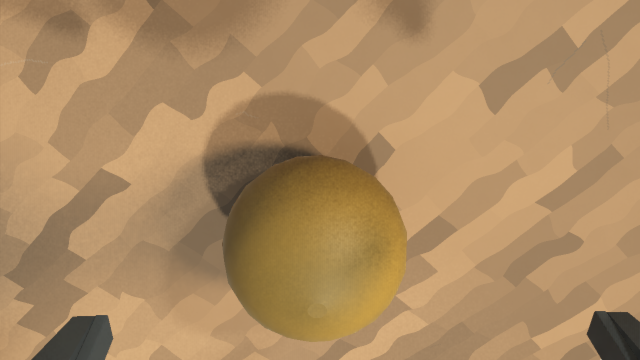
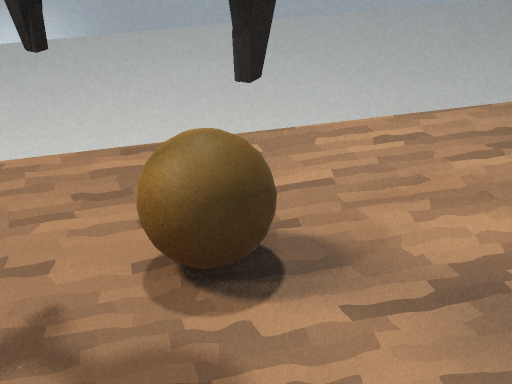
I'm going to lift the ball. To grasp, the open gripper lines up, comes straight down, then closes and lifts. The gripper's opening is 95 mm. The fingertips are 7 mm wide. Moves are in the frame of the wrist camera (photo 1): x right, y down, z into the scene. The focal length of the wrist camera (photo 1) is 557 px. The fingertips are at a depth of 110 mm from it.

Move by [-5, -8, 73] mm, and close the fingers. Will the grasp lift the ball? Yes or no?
Yes

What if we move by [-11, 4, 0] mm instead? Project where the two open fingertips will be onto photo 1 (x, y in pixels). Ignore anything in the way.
[53, 346] and [532, 342]

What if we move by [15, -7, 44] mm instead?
[224, 258] and [564, 256]

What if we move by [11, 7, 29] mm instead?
[197, 325] and [576, 321]
